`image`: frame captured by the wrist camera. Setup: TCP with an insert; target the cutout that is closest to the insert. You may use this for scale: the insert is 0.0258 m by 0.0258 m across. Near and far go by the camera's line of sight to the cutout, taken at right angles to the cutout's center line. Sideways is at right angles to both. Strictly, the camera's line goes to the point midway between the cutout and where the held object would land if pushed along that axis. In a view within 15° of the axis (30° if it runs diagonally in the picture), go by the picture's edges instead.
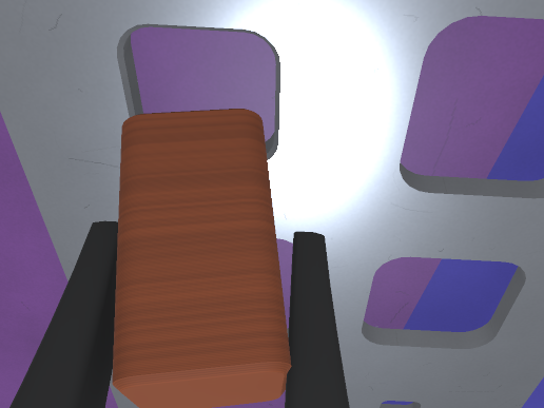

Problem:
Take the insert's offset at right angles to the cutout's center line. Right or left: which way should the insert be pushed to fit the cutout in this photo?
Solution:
It should be pushed to the left.

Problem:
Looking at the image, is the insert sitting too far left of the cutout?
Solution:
No

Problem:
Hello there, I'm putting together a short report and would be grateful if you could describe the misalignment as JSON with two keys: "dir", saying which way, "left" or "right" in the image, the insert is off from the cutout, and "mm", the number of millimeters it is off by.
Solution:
{"dir": "right", "mm": 1.7}

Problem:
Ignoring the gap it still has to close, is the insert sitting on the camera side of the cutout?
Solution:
No

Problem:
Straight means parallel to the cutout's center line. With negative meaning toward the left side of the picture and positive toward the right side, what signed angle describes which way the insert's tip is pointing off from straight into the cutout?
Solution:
-14°

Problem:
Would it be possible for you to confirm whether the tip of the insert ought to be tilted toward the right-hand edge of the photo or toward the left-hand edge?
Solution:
It ought to be tilted toward the right-hand edge.

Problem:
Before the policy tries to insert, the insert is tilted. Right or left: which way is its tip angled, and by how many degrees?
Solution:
Left, 14 degrees

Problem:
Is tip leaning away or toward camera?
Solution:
toward

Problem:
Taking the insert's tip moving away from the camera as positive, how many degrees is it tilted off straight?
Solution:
-14°

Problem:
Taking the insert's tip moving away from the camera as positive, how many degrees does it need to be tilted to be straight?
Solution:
14°
